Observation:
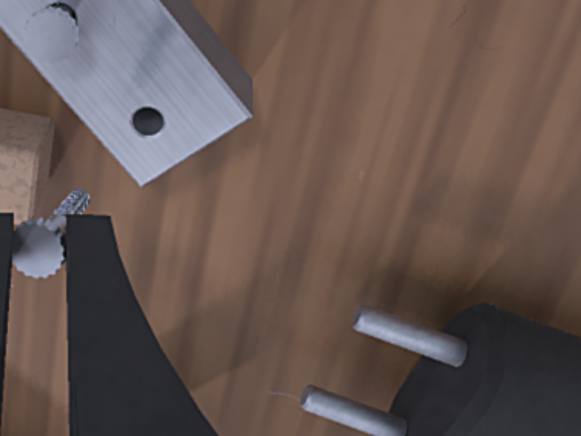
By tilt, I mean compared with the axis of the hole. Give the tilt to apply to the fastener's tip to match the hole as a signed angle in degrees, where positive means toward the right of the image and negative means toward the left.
-9°
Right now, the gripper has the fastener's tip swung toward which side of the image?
Right
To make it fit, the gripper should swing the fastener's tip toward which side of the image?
Left
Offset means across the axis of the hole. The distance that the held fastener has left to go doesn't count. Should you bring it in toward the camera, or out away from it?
In toward the camera
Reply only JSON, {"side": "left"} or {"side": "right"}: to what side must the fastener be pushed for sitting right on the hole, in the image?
{"side": "right"}
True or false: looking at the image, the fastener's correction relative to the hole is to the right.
True
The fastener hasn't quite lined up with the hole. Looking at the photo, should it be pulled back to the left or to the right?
It should be pulled back to the right.
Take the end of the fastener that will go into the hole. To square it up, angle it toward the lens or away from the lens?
Toward the lens
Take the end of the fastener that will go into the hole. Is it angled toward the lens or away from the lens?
Away from the lens
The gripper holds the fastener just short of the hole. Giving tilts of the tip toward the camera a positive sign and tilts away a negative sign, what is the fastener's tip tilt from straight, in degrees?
-10°
